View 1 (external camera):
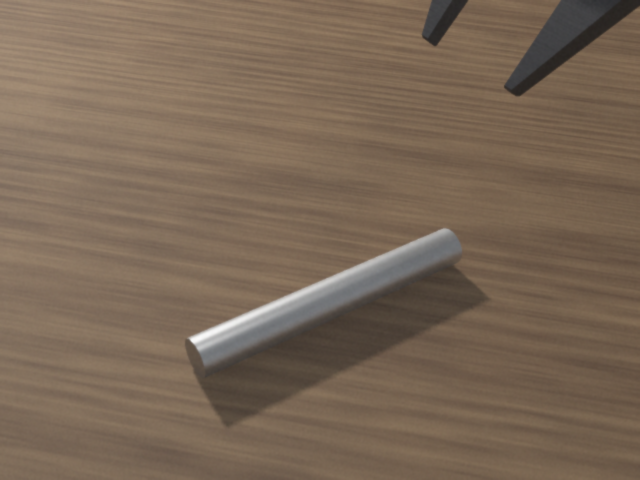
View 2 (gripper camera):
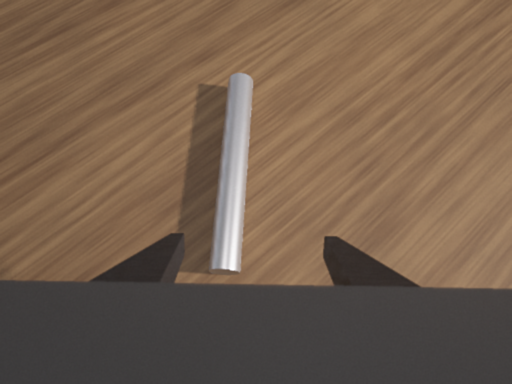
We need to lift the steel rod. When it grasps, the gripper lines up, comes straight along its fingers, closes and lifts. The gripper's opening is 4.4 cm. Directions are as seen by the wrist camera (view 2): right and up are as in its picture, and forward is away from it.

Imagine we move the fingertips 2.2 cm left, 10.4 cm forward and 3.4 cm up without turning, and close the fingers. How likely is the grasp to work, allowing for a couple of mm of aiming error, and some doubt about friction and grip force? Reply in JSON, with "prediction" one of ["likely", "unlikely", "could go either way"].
{"prediction": "likely"}

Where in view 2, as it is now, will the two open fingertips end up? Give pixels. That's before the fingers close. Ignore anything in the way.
(181, 161) and (254, 163)

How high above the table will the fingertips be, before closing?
0.7 cm

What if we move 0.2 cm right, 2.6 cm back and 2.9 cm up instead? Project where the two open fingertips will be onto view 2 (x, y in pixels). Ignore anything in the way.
(172, 138) and (350, 142)

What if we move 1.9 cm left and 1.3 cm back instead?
(109, 249) and (266, 252)

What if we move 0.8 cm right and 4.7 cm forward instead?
(222, 229) and (321, 231)

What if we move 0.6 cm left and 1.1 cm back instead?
(156, 248) and (310, 251)

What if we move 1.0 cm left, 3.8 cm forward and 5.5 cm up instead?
(177, 99) and (282, 102)

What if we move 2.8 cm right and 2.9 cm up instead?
(273, 150) and (411, 153)

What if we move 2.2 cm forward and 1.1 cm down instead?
(195, 265) and (311, 267)

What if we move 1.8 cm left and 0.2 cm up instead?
(128, 235) and (267, 238)
